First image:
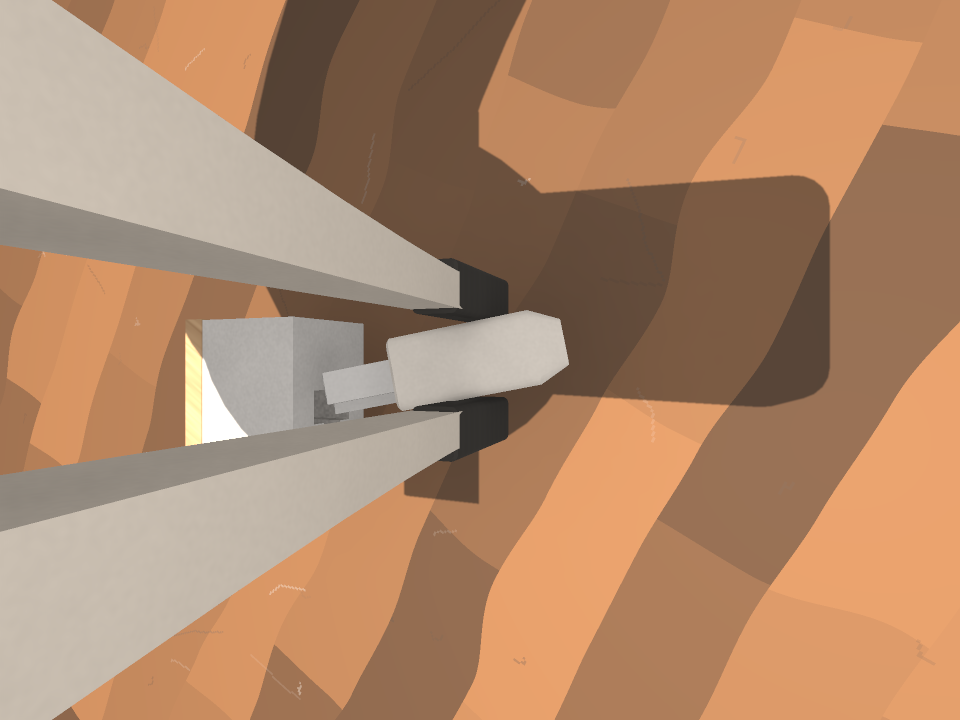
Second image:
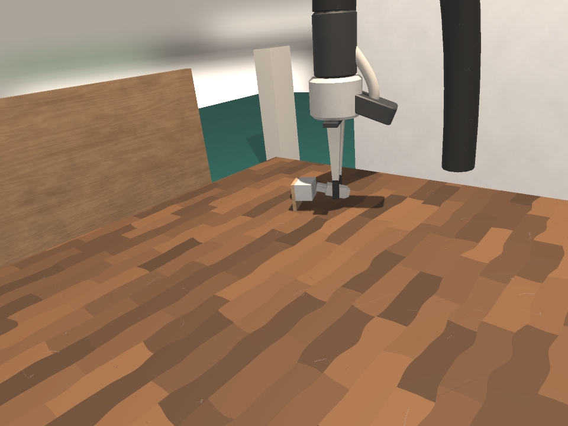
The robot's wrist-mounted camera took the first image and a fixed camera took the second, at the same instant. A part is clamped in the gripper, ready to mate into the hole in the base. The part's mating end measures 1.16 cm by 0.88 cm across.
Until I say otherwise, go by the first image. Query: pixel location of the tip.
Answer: [334, 388]

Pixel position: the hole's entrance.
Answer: [332, 405]

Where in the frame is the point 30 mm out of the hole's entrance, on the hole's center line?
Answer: [453, 410]

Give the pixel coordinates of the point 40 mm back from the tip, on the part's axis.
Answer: [517, 352]

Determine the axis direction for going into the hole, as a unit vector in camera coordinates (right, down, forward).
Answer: [-0.92, 0.00, 0.39]

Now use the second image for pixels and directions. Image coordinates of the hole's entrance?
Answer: [313, 189]

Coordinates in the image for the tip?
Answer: [316, 186]

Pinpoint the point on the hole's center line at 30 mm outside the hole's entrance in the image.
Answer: [333, 189]

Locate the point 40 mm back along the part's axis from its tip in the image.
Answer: [342, 191]

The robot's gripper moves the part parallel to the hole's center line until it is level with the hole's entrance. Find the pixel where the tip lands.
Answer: [314, 186]

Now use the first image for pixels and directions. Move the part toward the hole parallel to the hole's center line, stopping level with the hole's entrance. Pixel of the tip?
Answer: [322, 388]

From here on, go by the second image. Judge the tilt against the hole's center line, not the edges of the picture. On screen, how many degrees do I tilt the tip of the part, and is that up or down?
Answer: 11°, down

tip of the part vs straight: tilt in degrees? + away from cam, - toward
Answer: -16°

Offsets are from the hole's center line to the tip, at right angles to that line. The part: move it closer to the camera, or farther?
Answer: Closer

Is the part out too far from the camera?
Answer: Yes

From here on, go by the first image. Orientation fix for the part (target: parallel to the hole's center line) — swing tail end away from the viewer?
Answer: no

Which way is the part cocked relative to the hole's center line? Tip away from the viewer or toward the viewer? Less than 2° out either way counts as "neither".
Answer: toward
